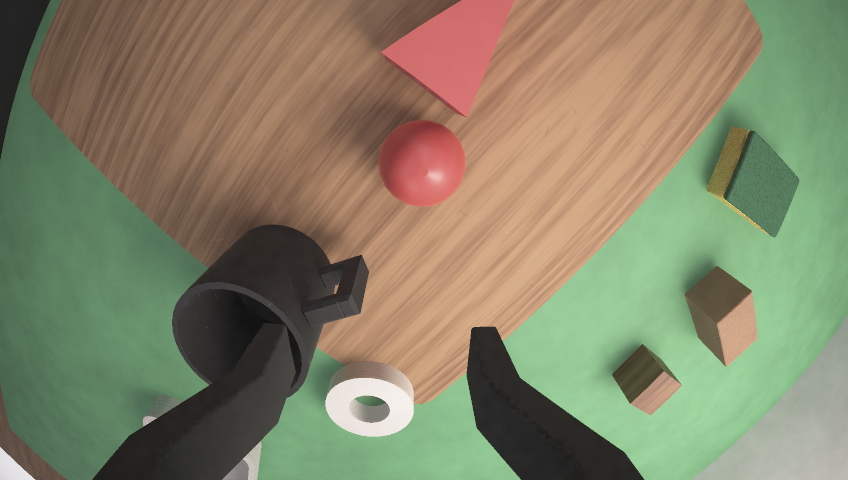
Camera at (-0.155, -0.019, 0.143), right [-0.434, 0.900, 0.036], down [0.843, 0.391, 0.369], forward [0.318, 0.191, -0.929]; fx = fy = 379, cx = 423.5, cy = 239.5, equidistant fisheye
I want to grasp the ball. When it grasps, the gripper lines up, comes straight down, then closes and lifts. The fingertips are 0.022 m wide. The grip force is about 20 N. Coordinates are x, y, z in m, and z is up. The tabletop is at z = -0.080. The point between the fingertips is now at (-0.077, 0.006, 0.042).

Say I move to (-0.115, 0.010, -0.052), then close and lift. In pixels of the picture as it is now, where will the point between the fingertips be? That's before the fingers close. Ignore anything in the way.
(426, 188)

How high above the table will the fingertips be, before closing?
0.028 m

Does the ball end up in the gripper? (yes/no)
yes

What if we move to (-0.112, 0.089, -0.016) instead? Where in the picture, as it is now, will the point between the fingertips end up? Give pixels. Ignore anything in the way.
(568, 279)

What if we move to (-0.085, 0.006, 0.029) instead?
(389, 315)
